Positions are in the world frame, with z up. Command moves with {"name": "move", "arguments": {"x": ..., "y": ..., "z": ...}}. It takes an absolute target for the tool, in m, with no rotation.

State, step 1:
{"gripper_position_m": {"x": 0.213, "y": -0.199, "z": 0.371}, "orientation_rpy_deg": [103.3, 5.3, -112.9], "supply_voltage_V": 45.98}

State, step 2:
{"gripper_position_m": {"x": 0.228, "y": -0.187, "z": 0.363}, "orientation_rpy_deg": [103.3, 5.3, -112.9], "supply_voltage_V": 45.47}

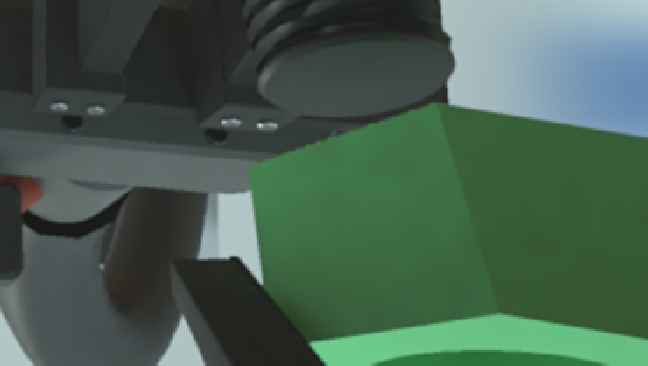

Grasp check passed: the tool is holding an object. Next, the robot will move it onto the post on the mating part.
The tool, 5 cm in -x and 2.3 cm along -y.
{"name": "move", "arguments": {"x": 0.178, "y": -0.210, "z": 0.363}}

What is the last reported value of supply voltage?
45.47 V

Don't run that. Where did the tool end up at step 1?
{"x": 0.213, "y": -0.199, "z": 0.371}
